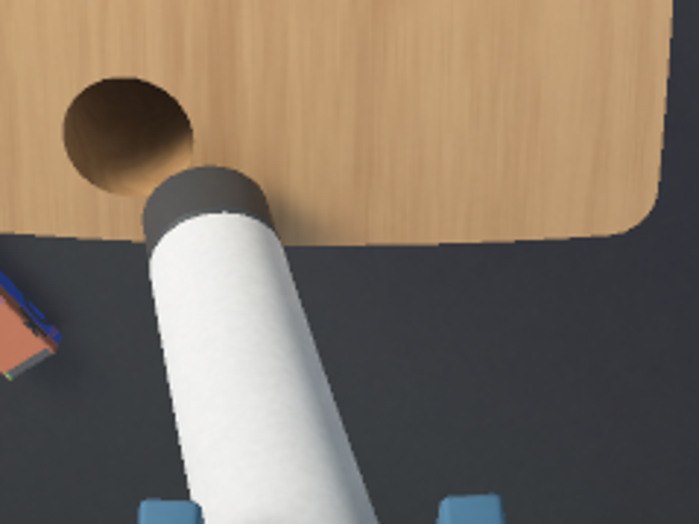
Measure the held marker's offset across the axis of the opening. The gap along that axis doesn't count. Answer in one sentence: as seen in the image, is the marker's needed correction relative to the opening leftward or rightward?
Its needed correction is leftward.
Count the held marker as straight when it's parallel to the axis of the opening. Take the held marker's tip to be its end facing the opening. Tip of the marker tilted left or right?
Left
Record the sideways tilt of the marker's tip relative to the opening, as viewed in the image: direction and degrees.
Left, 14°
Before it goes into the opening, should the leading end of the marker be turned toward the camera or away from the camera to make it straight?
away
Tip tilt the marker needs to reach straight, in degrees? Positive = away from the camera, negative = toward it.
+7°
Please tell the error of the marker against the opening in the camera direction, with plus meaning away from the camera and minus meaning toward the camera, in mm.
+5.3 mm
